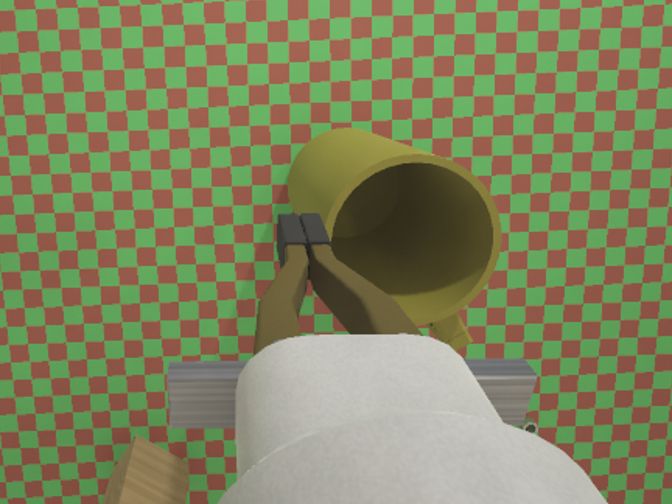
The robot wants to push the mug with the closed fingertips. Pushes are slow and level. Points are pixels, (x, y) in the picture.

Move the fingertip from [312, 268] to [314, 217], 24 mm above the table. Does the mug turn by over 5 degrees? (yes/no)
yes
